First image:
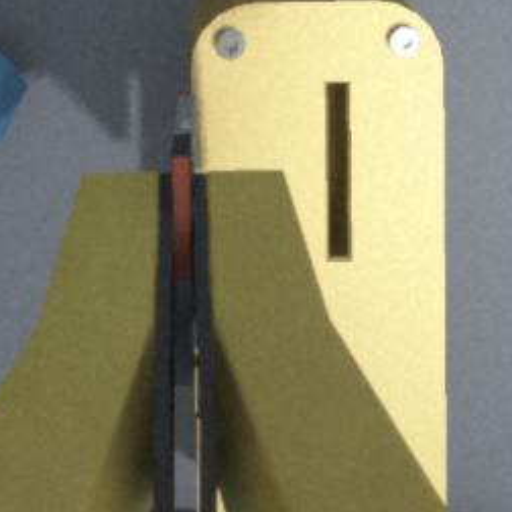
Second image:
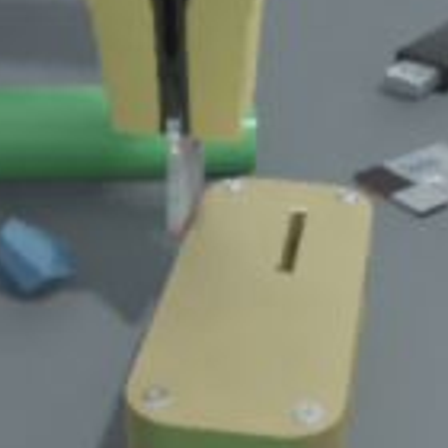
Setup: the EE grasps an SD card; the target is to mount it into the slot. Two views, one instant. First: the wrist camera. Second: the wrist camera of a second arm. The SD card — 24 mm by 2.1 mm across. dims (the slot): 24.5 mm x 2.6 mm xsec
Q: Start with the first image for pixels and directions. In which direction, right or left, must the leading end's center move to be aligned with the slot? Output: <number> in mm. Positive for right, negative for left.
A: 20.5
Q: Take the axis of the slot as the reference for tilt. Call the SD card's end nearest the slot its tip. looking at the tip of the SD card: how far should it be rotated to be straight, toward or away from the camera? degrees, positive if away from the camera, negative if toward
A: -5.6°
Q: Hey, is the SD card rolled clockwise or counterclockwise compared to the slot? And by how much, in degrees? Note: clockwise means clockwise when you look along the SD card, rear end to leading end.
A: 0.0 degrees
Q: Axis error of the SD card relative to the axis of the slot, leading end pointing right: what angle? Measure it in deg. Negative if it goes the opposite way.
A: 0.3
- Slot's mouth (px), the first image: (338, 171)
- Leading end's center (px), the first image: (188, 184)
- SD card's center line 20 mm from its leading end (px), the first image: (185, 233)
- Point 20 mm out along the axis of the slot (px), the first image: (361, 232)
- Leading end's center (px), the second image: (186, 209)
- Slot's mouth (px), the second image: (292, 238)
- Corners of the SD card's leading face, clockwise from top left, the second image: (193, 185), (203, 186), (179, 234), (168, 233)
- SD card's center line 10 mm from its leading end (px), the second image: (186, 160)
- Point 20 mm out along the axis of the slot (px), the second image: (296, 145)
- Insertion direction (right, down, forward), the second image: [-0.06, 0.86, 0.50]
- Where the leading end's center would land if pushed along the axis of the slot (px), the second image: (186, 227)
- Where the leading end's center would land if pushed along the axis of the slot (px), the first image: (188, 173)
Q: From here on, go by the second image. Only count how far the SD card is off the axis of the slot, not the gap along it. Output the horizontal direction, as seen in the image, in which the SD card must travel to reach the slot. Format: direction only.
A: right
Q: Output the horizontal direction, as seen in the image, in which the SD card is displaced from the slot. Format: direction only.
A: left
